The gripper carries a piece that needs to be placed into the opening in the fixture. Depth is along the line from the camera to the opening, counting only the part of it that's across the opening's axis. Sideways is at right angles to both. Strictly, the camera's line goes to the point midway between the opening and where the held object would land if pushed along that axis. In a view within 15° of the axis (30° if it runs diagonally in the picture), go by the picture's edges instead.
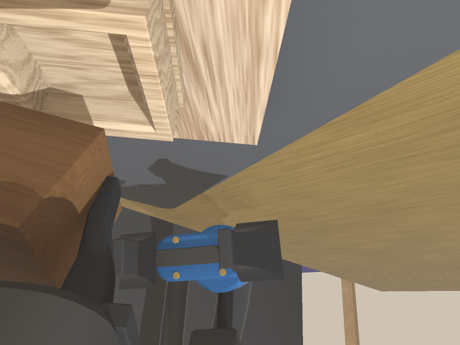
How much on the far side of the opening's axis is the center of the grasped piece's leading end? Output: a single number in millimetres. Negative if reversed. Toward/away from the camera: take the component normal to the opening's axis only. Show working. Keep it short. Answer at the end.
Leading end at (60, 159), opening at (71, 87)
Gap along the axis ≈ 17.6 mm
Pushed straight in, it lands at (73, 121)
Its miss has a component of 30.9 px farther from the camera
Scale that way ≈ 1.36 px/mm
Offset = 30.9 / 1.36 = 22.7 mm
So: +22.7
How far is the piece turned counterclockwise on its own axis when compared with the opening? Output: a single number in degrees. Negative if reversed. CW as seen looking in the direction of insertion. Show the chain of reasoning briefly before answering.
Across its leading end, its midline runs from (7, 144) to (114, 174)
Matched to the opening, that would run from (8, 145) to (114, 173)
So it's rolled about 1° clockwise
So: -1
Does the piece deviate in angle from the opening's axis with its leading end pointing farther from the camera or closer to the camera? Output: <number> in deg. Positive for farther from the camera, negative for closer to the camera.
+11
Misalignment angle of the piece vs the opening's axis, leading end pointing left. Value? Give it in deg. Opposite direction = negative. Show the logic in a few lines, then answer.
Leading end at (60, 159)
30 mm back along its center line: (3, 221)
If it were straight, that would be at (34, 236)
The difference has a component of 34.5 px left
At about 3.5 px/mm, that's 34.5 / 3.5 = 9.9 mm
Its tail end leans asin(9.9 / 30) = 19° that way, so its leading end points right
So: -19
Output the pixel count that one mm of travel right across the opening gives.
3.3
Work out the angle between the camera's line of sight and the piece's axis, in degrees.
59
